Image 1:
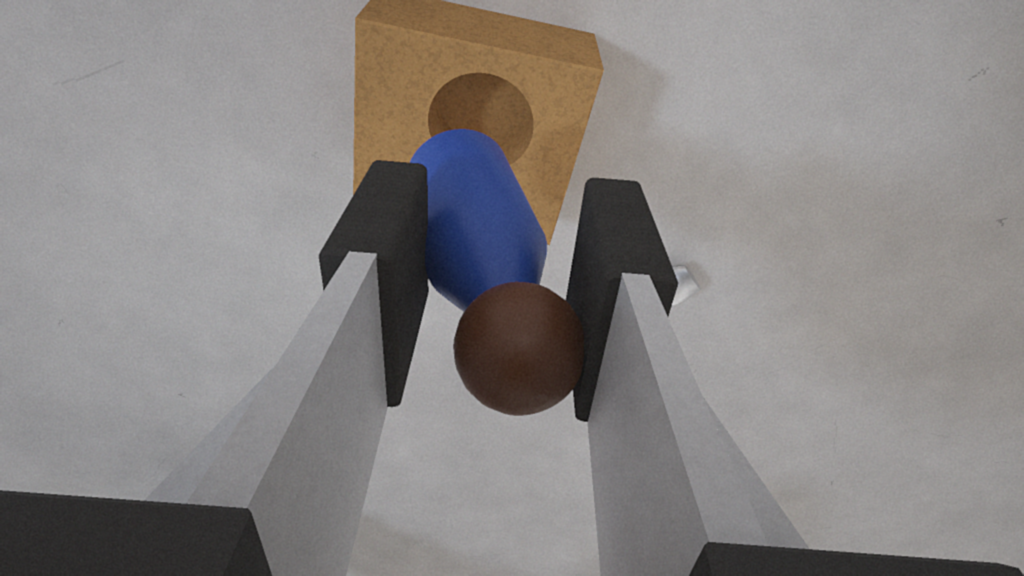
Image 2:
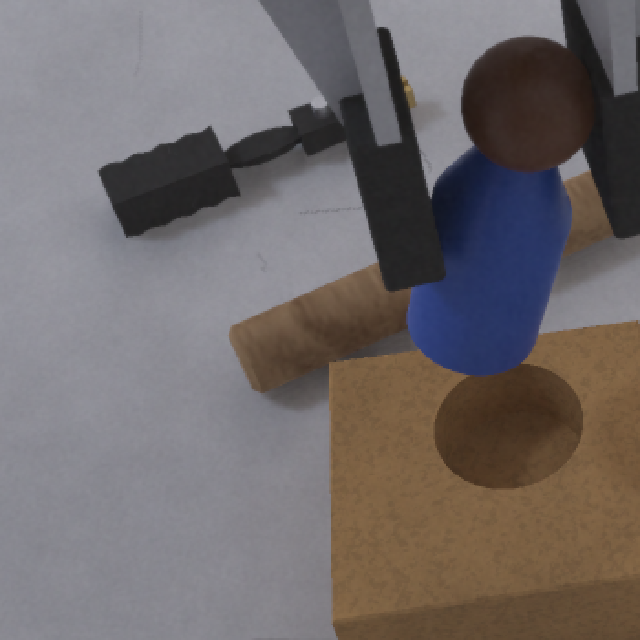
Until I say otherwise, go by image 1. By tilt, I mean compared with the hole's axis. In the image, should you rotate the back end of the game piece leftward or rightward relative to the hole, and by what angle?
Leftward, 16.5°

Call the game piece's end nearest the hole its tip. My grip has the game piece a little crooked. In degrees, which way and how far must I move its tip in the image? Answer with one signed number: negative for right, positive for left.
-16.5°

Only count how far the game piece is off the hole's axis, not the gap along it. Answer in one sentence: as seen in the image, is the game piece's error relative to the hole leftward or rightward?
Its error is leftward.

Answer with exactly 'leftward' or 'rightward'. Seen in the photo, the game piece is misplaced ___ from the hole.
leftward

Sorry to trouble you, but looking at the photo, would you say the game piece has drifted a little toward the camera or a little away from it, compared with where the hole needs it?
toward

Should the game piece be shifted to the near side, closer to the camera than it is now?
No
